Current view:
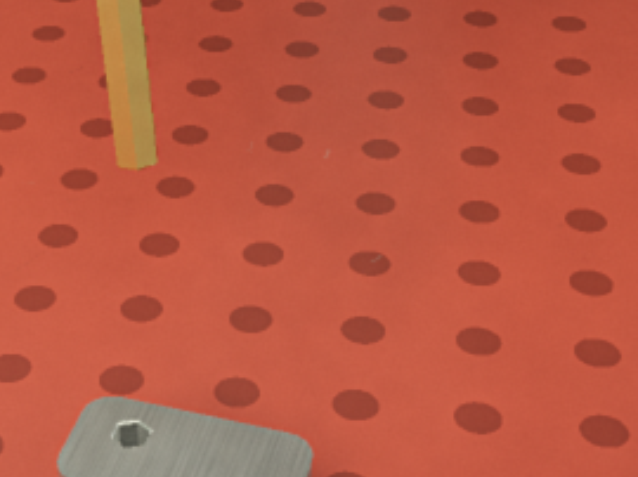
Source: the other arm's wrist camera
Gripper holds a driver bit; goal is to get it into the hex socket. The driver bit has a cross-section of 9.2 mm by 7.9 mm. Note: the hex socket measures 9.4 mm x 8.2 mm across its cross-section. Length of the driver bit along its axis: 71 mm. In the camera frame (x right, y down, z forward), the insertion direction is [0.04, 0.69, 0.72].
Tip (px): (137, 162)
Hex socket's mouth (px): (131, 433)
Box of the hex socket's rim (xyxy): [113, 421, 149, 446]
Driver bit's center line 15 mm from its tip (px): (129, 90)
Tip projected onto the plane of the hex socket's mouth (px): (141, 432)
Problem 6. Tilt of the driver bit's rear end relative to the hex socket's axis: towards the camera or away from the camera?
Away
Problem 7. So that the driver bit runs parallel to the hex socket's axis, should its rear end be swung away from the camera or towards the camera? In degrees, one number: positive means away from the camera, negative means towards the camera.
-8
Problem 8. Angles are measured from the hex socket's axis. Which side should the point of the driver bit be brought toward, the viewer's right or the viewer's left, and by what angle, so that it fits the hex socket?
The viewer's left, 6°
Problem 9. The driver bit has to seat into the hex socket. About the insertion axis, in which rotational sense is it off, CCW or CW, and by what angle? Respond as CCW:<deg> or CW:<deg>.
CCW:18
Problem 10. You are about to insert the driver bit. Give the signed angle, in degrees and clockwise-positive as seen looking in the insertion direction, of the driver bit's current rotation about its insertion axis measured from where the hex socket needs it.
-18°
